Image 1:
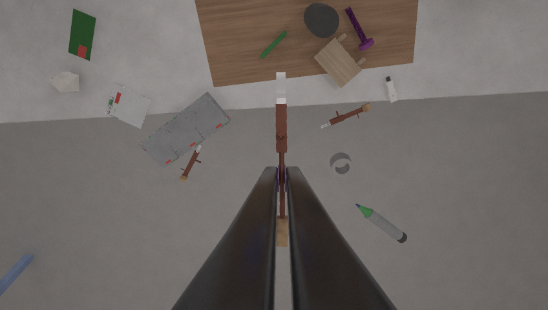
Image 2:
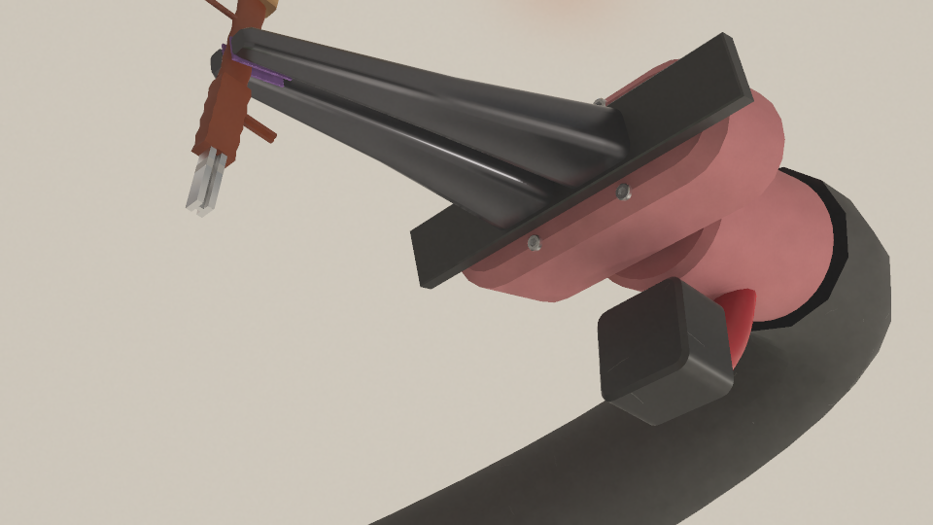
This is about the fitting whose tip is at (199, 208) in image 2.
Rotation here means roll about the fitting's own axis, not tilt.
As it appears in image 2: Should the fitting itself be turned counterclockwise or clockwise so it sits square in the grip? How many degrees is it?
counterclockwise, 1°
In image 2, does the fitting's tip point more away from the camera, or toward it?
toward
